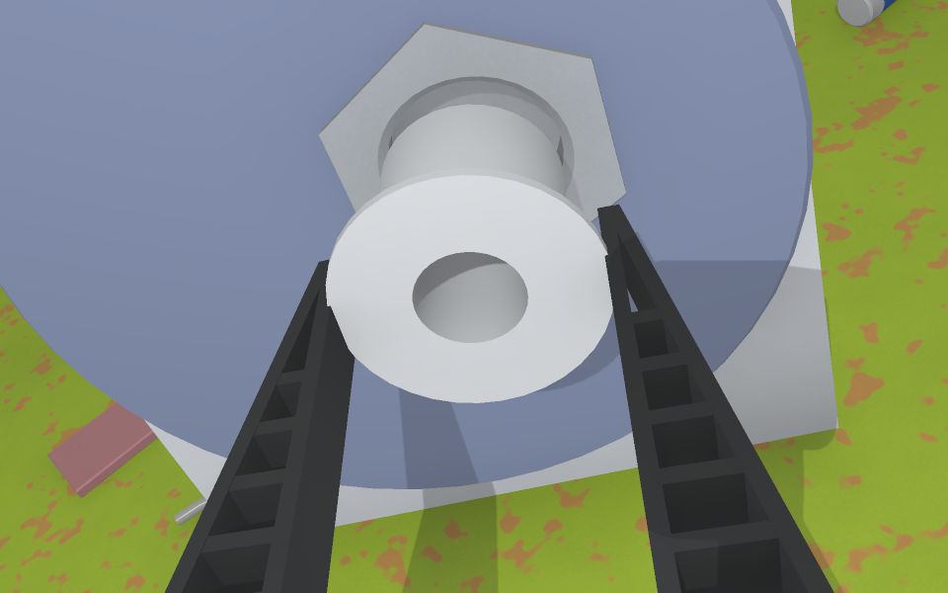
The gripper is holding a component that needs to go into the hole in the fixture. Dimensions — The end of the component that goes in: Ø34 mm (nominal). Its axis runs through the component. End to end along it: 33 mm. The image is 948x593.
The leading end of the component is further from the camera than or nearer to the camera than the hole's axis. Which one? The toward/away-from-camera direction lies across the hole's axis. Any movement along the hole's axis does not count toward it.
Nearer
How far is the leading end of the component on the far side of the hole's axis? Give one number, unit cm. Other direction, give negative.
-0.58
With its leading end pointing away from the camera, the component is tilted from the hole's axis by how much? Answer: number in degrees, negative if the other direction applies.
2.7
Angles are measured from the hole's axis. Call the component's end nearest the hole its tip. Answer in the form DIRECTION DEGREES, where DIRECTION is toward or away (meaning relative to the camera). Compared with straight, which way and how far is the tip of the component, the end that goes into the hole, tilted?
away 2.7
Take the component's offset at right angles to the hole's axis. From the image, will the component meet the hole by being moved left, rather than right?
No
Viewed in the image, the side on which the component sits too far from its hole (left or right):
Left
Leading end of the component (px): (472, 187)
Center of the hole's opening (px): (476, 164)
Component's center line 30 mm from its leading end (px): (470, 286)
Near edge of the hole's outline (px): (475, 85)
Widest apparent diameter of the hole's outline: 176 px
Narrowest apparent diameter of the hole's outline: 148 px
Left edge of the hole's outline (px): (387, 164)
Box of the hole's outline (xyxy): [387, 86, 563, 234]
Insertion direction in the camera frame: [0.00, -0.65, 0.76]
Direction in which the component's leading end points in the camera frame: [0.01, -0.62, 0.79]
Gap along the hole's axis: 1.62 cm
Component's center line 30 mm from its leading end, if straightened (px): (472, 293)
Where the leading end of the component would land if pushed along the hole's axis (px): (472, 140)
